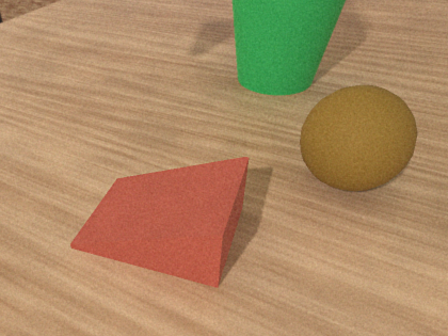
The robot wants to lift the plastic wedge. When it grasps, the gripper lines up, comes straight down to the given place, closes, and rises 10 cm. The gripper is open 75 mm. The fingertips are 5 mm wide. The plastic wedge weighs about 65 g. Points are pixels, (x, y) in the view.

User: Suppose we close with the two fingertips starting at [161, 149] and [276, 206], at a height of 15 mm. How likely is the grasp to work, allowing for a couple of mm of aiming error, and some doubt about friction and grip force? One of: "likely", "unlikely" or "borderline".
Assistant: unlikely
